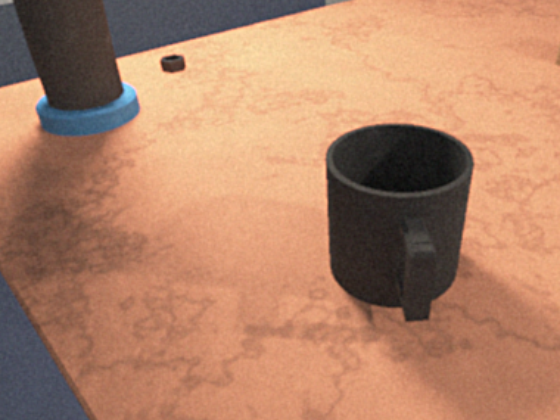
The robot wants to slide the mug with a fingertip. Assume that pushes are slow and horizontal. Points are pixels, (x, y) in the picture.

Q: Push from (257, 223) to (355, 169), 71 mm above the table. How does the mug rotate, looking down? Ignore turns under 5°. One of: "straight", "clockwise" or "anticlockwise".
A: clockwise
